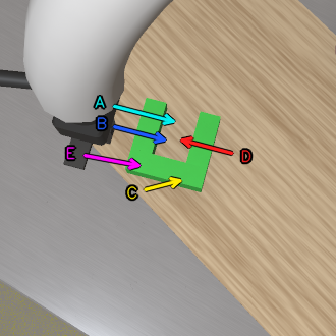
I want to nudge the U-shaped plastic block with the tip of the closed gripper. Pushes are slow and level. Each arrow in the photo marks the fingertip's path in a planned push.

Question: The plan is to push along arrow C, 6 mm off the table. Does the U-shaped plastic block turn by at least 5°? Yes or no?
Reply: Yes
